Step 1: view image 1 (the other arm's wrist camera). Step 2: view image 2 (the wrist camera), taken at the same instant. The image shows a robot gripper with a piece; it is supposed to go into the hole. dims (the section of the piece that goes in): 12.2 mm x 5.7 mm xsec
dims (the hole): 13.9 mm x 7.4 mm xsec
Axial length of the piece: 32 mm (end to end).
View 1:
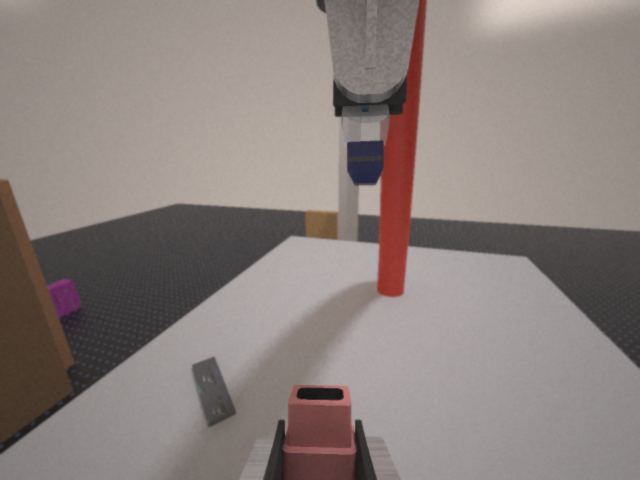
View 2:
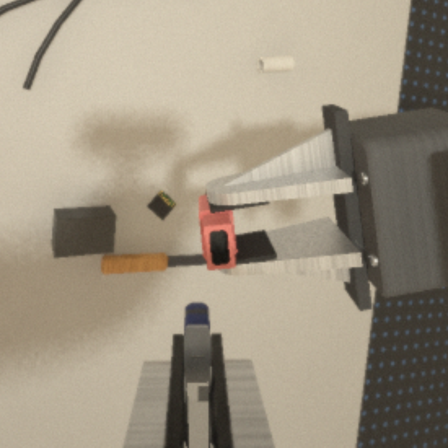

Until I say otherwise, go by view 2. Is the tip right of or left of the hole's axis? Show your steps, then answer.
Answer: Tip at (196, 316), hole at (219, 247)
Gap along the axis ≈ 65.0 mm
Pushed straight in, it lands at (195, 212)
Its miss has a component of 21.5 px left
Scale that way ≈ 2.57 px/mm
Offset = 21.5 / 2.57 = 8.4 mm
Final answer: left
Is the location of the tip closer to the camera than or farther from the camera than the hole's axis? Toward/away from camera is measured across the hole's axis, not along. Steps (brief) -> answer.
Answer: View 2: tip at (196, 316), hole at (219, 247)
View 1: tip at (365, 184), hole at (320, 393)
Let g be the gap along the axis, d the offset away from view 2's camera, and s the offset to the right in view 2
s ≈ -8.4 mm
In view 2 it looks 14.7 mm out along the axis: 0.43 g + 0.9 d + 0.05 s = 14.7
In view 1 it looks 61.7 mm out along the axis: 0.9 g + 0.03 d - 0.43 s = 61.7
Solving: g = 65.0 mm, d = -14.3 mm
Final answer: closer
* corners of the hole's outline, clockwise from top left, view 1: (298, 387), (343, 388), (344, 400), (295, 399)
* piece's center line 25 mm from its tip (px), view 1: (364, 111)
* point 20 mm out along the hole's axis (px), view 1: (320, 325)
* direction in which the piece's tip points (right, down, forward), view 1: [0.00, 1.00, -0.05]
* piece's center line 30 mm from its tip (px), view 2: (198, 419)
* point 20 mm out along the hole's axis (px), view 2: (223, 274)
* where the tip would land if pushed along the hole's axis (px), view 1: (366, 382)
